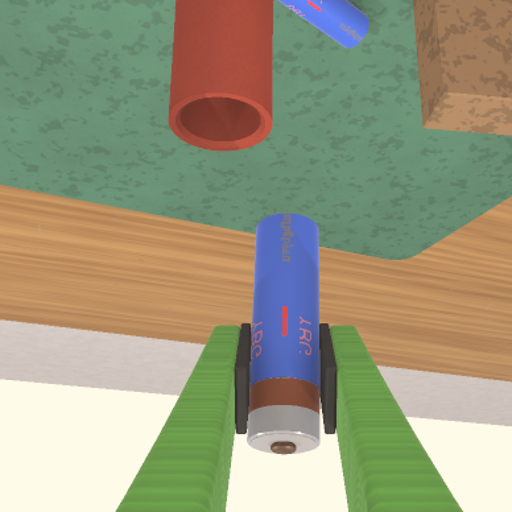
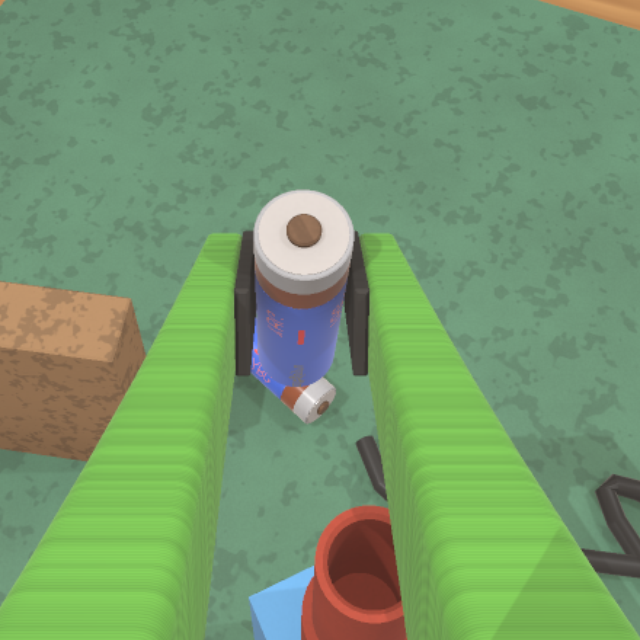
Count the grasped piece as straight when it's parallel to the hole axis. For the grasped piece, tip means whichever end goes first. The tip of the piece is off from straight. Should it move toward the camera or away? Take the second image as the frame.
toward
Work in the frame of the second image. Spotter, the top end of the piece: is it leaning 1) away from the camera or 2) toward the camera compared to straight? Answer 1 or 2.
2
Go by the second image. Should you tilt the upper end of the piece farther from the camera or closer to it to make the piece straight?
farther
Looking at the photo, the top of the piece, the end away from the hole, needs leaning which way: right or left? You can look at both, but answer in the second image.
left
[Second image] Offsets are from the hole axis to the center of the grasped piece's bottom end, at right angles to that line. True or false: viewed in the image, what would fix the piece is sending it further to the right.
True
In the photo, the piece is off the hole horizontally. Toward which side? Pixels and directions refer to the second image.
The left side
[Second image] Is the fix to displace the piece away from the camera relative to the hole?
No
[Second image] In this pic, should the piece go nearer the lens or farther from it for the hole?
Nearer
